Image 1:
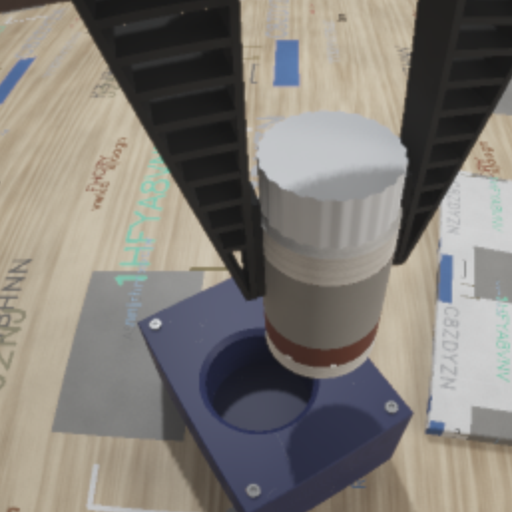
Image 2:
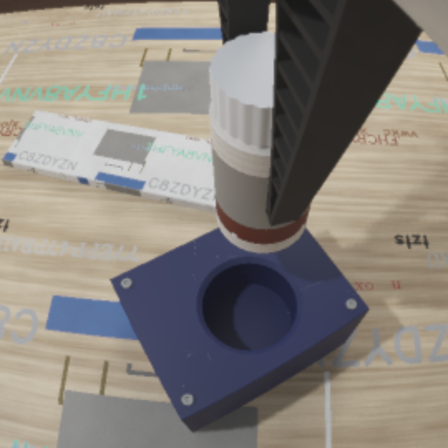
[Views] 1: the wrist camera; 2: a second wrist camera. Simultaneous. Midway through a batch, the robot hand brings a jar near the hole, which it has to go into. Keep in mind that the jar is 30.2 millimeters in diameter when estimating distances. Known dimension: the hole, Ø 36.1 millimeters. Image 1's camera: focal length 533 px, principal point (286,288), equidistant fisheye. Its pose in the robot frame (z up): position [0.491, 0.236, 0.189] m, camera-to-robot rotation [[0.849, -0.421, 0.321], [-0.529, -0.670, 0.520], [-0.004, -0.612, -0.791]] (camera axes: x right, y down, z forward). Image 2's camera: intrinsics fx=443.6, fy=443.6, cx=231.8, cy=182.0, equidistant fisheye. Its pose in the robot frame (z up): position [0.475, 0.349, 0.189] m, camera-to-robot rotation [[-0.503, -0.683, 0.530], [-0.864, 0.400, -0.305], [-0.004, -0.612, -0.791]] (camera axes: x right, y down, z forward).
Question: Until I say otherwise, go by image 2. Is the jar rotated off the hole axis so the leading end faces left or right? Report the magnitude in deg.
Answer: 0°
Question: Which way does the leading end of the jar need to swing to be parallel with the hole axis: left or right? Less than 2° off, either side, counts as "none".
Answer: none
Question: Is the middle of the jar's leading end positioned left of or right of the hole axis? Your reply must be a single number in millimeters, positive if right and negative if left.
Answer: 1.5
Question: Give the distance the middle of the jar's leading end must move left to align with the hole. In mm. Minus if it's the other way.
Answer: 1.5
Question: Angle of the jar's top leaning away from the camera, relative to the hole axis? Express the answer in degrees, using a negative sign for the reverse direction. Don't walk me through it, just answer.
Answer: -1
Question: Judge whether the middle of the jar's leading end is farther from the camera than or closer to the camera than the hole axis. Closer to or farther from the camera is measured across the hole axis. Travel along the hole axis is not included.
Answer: farther
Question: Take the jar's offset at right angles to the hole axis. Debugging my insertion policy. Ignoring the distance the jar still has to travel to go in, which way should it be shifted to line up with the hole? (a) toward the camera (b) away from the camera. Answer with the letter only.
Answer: a
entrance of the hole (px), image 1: (259,378)
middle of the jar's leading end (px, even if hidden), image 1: (320,333)
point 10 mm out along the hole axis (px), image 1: (257,363)
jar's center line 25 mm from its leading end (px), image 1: (324,276)
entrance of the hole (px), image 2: (249,303)
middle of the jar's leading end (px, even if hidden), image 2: (261,216)
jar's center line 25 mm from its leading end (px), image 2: (265,169)
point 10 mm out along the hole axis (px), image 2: (250,292)
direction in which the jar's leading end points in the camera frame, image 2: [0.01, 0.60, 0.80]
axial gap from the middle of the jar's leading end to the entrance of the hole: 31.4 mm
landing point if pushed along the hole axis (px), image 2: (257,259)
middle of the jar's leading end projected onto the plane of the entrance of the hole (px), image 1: (315,385)
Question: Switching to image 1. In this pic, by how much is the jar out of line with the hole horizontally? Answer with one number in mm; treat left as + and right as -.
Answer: -18.6 mm
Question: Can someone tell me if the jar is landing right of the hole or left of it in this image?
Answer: It's landing right of it.
